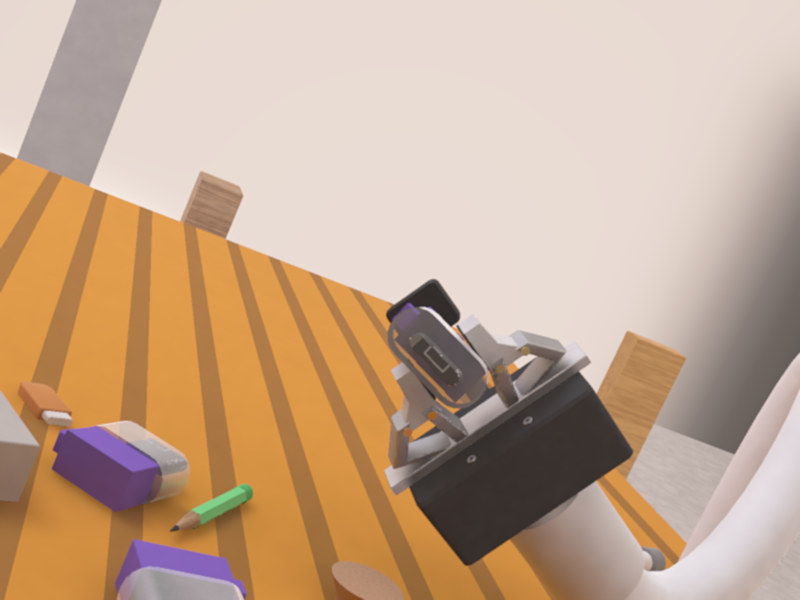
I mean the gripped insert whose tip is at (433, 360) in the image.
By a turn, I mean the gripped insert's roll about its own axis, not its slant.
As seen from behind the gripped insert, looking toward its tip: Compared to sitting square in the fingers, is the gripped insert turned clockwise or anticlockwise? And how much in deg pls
Clockwise, 10°
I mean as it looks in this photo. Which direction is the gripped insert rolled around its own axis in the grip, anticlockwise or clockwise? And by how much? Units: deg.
Anticlockwise, 10°
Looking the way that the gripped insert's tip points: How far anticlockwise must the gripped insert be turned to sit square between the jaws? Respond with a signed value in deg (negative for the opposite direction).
10
